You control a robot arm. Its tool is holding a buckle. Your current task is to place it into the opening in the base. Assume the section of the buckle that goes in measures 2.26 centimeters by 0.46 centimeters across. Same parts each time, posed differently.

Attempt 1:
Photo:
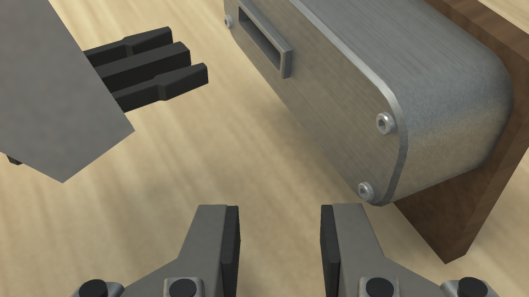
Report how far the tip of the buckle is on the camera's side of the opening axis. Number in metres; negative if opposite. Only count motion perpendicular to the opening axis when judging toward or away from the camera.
0.0001
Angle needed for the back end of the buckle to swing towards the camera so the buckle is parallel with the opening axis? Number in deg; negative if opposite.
-4.5
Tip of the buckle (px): (187, 53)
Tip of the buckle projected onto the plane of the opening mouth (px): (258, 36)
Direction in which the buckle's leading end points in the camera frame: [0.84, -0.37, 0.39]

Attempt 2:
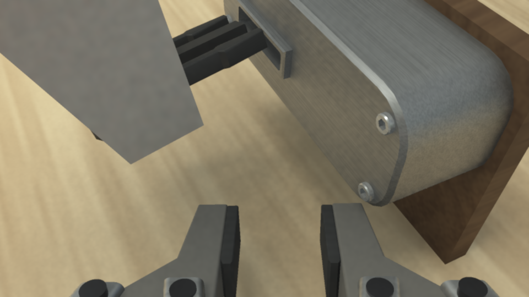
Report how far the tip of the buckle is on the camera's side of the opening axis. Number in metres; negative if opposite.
-0.0008
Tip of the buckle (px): (244, 30)
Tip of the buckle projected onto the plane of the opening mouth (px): (254, 27)
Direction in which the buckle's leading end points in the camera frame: [0.83, -0.47, 0.30]

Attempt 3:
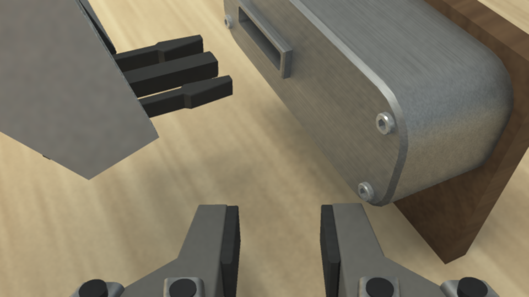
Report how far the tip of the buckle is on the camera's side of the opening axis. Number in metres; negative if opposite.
-0.0027
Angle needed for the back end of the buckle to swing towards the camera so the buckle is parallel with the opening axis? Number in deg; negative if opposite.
0.0
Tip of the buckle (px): (215, 63)
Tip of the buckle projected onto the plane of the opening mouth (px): (257, 52)
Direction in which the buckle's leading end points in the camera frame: [0.89, -0.30, 0.34]

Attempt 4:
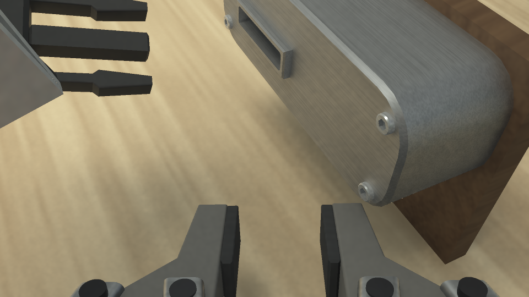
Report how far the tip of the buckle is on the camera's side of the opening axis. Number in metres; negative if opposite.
0.0035
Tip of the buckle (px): (148, 47)
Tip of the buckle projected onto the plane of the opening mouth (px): (260, 21)
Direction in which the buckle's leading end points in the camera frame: [0.94, -0.01, 0.35]

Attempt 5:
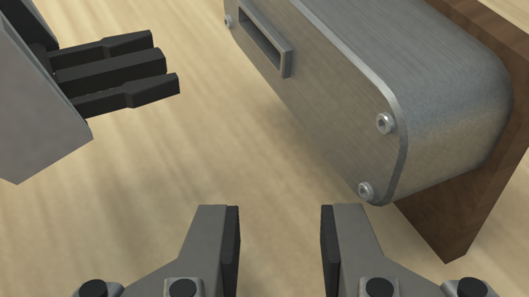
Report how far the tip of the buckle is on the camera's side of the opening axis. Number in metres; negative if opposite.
0.0000
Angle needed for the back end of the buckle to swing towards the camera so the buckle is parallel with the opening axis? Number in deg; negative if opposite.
0.0
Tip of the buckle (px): (164, 60)
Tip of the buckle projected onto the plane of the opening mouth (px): (258, 37)
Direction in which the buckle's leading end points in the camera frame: [0.89, -0.30, 0.34]

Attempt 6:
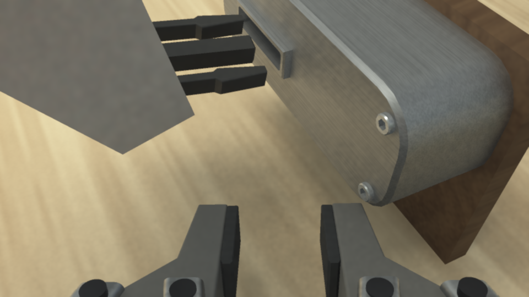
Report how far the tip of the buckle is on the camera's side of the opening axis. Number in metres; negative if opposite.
0.0042
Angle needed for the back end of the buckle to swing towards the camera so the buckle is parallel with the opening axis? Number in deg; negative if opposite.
3.8
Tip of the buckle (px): (252, 48)
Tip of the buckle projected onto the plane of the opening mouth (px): (267, 45)
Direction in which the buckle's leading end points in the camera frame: [0.94, -0.16, 0.30]

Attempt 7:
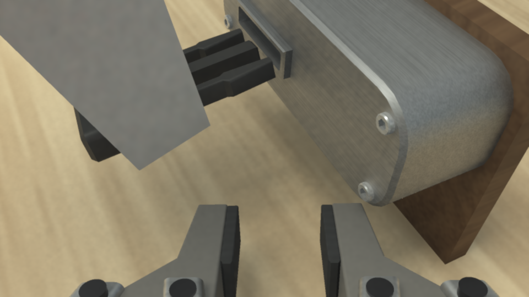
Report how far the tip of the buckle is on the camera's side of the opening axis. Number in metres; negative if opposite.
0.0042
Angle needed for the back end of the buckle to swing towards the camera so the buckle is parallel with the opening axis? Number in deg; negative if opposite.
7.3
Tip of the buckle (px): (256, 51)
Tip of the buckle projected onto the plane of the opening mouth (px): (268, 48)
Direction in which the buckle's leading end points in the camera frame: [0.90, -0.39, 0.19]

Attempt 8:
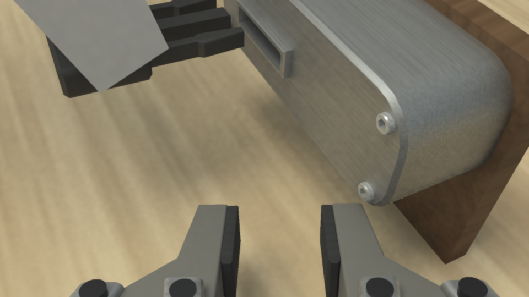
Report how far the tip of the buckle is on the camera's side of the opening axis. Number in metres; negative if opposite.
-0.0079
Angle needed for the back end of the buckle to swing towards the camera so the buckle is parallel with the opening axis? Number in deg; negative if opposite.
0.7
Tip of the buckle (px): (228, 19)
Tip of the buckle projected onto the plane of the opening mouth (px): (241, 16)
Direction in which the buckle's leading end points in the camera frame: [0.90, -0.28, 0.33]
